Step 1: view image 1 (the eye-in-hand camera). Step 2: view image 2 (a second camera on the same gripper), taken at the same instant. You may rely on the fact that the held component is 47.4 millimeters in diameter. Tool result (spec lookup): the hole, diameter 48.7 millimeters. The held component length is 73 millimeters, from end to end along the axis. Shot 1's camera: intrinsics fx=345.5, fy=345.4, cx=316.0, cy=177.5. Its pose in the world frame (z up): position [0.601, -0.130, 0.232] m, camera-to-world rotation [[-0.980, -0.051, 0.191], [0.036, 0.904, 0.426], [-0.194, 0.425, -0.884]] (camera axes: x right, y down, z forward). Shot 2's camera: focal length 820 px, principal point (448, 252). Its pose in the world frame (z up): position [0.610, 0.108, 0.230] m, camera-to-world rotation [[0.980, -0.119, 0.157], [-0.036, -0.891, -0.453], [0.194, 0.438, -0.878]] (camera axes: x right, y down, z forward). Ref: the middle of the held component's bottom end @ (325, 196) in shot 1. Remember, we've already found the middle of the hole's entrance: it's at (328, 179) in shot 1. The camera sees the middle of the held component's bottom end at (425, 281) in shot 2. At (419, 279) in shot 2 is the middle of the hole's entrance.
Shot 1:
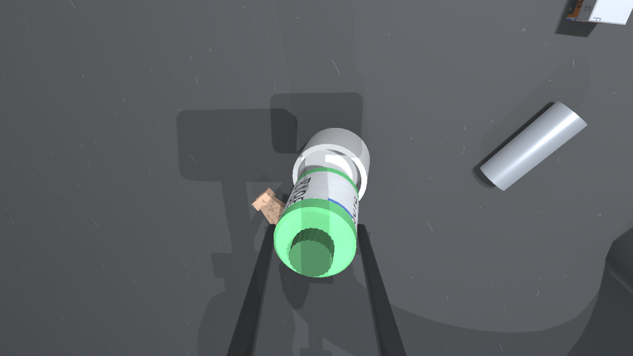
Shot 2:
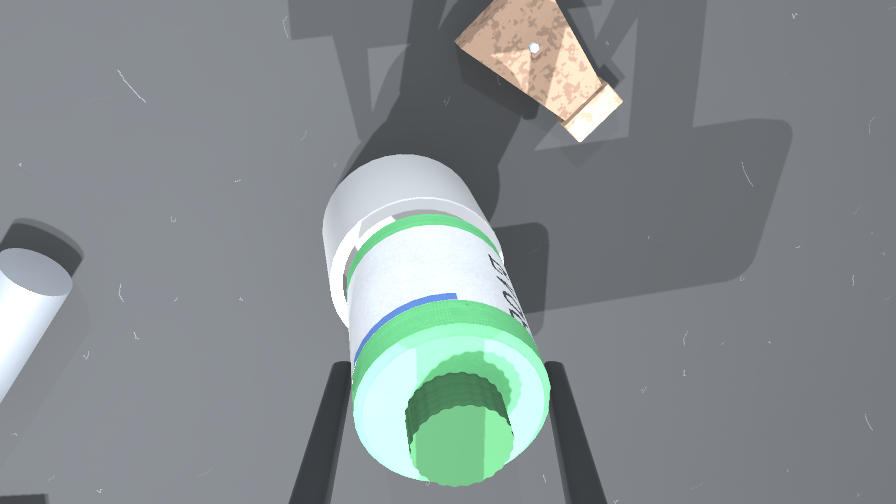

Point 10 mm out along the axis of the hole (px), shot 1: (326, 185)
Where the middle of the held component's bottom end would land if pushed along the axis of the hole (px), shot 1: (329, 187)
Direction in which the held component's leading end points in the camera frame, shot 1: [0.14, -0.40, 0.91]
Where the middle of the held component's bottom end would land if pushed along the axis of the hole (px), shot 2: (417, 260)
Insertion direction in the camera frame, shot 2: [-0.19, -0.44, 0.88]
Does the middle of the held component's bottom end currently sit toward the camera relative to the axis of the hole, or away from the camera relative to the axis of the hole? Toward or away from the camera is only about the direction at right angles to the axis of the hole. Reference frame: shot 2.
Toward
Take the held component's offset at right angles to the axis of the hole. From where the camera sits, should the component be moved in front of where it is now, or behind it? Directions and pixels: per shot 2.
behind
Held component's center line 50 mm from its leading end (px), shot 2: (448, 383)
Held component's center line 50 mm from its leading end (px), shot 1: (316, 234)
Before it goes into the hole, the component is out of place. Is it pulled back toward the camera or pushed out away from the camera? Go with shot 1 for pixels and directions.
Pushed out
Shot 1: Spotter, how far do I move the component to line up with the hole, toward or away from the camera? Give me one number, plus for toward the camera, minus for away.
+6.3 mm
